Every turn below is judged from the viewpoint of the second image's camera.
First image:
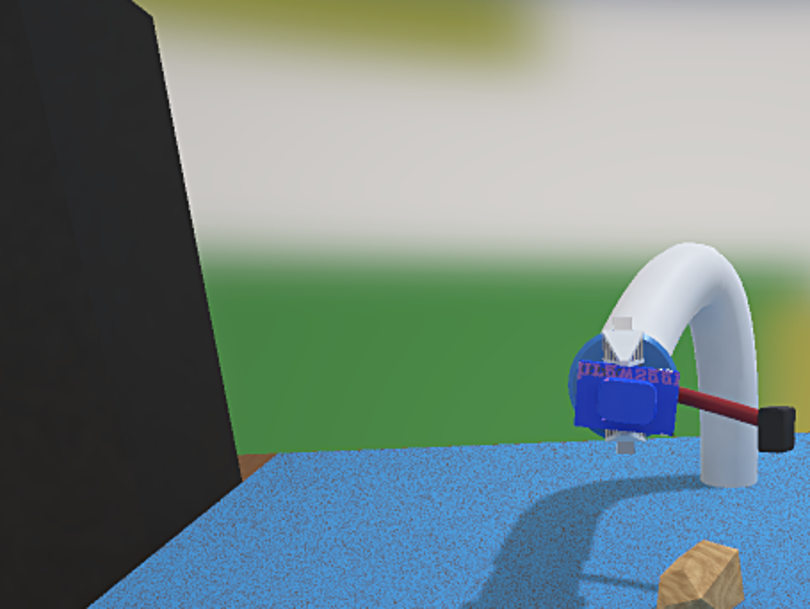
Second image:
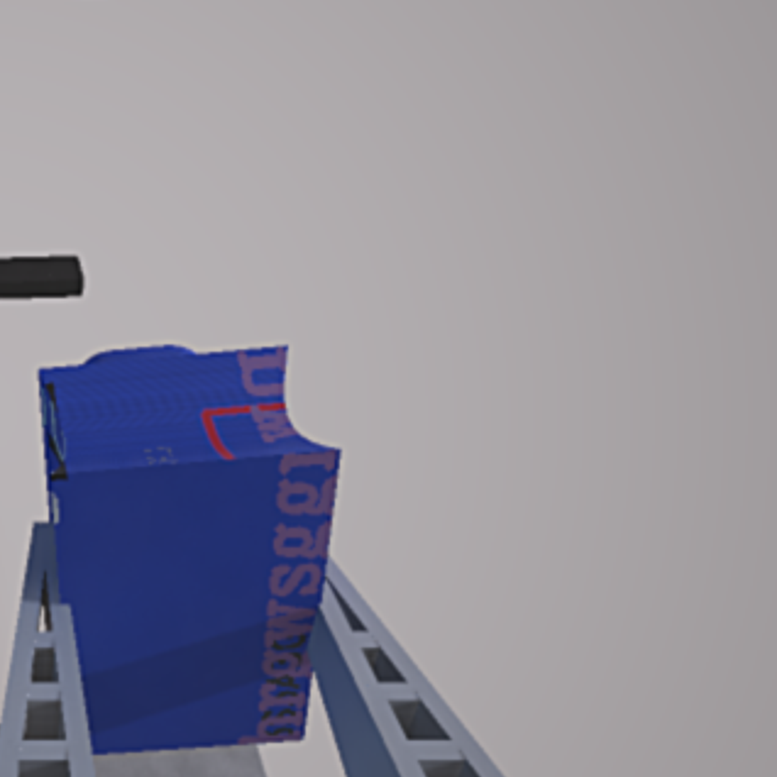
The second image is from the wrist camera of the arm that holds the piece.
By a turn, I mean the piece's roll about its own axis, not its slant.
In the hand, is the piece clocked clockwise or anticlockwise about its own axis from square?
anticlockwise
